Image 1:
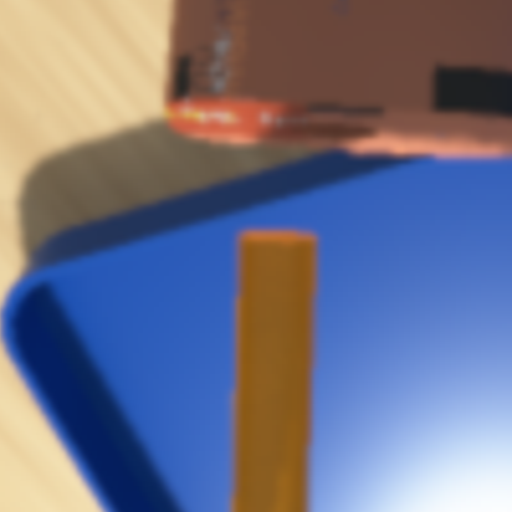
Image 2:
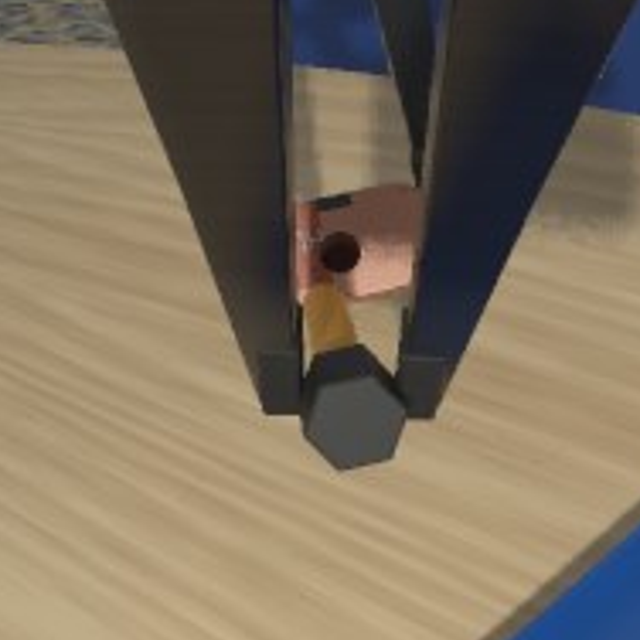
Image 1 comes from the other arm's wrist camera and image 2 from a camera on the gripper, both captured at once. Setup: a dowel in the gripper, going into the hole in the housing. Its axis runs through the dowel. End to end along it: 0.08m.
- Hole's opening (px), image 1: (335, 131)
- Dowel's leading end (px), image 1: (278, 236)
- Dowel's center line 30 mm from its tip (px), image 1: (270, 488)
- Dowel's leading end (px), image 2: (323, 304)
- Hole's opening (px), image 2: (339, 252)
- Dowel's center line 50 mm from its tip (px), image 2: (341, 368)
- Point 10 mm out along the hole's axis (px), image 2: (339, 248)
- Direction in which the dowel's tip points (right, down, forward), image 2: [-0.08, -0.41, 0.91]
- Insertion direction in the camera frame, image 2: [0.00, -0.15, 0.99]
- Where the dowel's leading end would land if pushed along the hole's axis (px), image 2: (325, 306)
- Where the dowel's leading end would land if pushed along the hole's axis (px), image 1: (284, 146)

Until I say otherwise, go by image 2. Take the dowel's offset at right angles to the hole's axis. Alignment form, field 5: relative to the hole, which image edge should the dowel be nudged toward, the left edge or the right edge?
Right edge

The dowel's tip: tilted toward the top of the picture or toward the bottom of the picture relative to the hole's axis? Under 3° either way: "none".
Up

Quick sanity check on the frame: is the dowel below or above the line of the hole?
Below

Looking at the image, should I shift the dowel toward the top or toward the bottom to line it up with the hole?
Shift it toward the top of the image.

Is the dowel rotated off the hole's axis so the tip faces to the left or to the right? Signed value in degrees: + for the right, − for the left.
-5

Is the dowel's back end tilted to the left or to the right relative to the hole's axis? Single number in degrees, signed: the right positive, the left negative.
5

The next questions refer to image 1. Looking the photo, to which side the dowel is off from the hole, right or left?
Left
